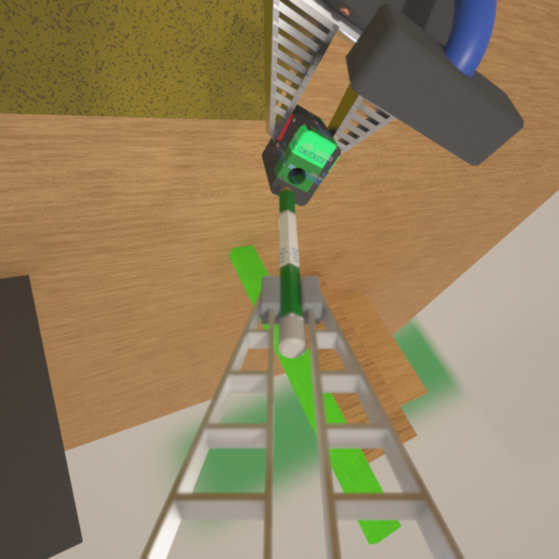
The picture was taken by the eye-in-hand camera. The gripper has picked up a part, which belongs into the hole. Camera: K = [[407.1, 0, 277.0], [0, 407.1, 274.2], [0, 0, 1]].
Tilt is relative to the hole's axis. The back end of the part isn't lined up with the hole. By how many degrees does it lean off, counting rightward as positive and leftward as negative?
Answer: -6°

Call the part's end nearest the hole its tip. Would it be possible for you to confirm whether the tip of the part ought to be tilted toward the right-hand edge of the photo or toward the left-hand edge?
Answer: It ought to be tilted toward the left-hand edge.

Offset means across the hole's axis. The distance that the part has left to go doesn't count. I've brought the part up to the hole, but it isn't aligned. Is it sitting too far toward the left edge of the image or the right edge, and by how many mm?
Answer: The left edge, 6.8 mm

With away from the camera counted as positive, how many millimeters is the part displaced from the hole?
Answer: -2.6 mm

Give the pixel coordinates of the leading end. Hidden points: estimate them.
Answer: [286, 185]

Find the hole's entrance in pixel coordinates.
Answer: [297, 176]

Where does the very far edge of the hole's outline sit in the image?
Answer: [299, 184]

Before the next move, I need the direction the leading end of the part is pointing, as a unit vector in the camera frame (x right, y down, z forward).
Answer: [0.00, -0.60, 0.80]

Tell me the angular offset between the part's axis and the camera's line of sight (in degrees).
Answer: 25 deg

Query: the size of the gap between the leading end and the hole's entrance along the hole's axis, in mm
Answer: 9.9 mm

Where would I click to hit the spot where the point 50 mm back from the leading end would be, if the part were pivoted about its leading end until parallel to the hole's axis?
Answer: [304, 243]

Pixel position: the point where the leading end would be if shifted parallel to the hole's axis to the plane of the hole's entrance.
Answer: [283, 176]
